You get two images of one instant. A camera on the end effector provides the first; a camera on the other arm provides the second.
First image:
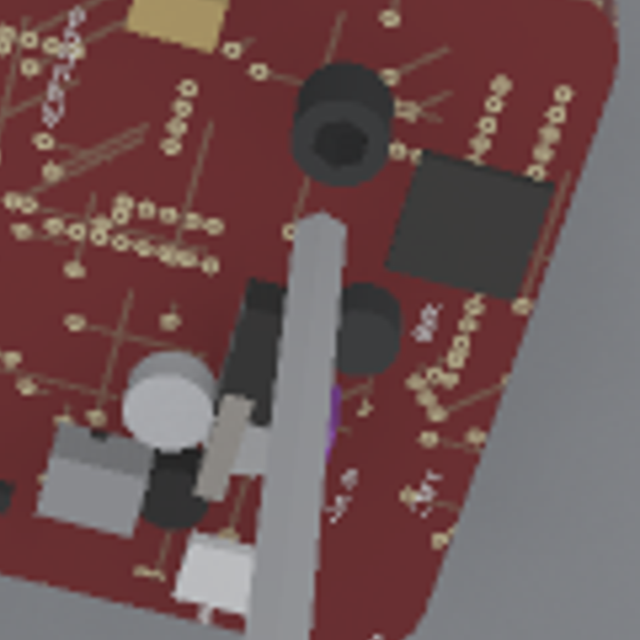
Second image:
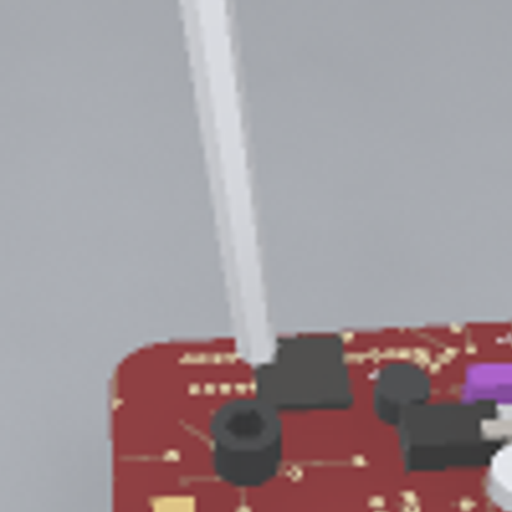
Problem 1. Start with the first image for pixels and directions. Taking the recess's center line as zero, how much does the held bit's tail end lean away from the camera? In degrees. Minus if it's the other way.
-6
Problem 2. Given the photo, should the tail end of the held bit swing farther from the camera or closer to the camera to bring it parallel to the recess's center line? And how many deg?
6° farther
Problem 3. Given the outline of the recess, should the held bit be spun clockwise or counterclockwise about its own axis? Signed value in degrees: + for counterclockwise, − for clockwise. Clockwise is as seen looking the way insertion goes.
-10
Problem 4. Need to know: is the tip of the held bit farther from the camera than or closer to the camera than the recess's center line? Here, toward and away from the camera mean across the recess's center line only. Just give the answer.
farther
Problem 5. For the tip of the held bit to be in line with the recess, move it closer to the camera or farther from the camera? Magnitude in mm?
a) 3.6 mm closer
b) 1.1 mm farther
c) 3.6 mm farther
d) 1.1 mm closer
d
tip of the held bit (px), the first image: [319, 235]
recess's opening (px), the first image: [340, 144]
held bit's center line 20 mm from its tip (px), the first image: [305, 374]
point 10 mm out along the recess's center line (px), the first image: [331, 215]
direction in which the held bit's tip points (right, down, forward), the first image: [0.00, -0.37, 0.93]
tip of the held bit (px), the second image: [258, 352]
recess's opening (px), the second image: [246, 424]
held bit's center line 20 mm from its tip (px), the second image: [234, 192]
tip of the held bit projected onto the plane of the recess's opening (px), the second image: [258, 427]
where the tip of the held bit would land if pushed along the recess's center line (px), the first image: [330, 156]
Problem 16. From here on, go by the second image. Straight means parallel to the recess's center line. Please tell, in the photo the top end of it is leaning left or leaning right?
left
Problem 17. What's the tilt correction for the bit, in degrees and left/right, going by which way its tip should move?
6° left
